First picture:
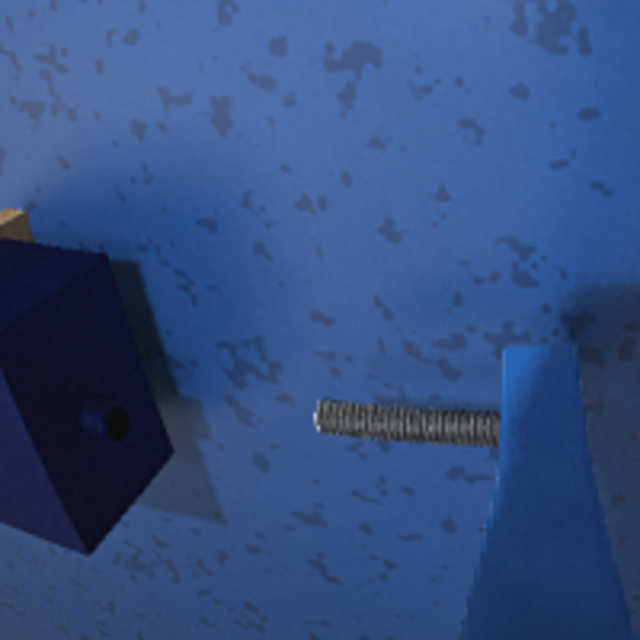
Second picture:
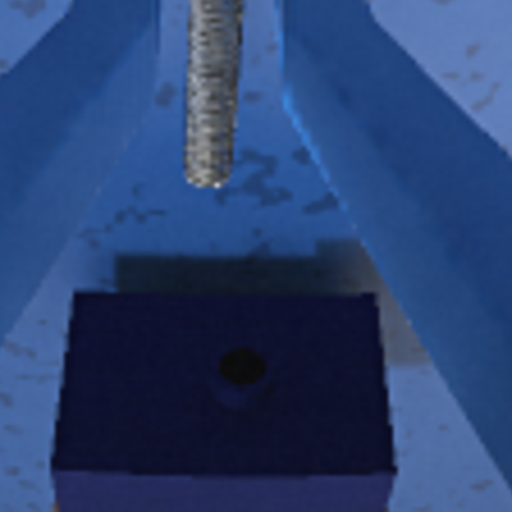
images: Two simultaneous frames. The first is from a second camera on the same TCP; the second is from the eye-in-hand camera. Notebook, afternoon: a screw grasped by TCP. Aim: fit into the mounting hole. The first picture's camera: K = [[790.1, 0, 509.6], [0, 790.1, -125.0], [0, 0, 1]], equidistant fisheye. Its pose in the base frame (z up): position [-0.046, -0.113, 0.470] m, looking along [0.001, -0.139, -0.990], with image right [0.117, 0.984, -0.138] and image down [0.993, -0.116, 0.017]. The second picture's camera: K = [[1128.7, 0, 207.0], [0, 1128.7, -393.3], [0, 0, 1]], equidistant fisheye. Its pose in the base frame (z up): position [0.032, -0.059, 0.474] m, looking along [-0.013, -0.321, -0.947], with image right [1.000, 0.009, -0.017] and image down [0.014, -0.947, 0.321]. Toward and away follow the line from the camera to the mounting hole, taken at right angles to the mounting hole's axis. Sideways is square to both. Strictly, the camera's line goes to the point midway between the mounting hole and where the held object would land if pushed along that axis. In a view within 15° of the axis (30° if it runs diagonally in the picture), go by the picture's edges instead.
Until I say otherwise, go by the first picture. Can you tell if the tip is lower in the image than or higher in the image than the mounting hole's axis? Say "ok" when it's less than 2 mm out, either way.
Higher

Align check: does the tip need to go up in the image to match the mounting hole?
No

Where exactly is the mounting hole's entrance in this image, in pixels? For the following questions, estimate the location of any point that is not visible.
x=118, y=423

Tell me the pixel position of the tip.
x=321, y=415

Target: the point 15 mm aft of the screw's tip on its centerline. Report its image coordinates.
x=417, y=425

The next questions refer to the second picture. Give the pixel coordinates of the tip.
x=207, y=171

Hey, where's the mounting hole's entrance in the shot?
x=242, y=366

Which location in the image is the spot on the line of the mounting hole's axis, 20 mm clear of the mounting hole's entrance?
x=247, y=285

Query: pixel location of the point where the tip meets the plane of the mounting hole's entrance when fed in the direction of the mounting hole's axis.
x=204, y=338

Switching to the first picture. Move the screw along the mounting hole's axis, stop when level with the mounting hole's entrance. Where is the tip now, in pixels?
x=124, y=384

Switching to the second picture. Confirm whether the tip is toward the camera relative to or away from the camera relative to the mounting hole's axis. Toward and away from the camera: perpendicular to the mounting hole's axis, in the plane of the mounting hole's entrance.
Away

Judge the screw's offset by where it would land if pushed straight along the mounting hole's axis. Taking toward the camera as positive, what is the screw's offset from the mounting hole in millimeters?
-4.8 mm
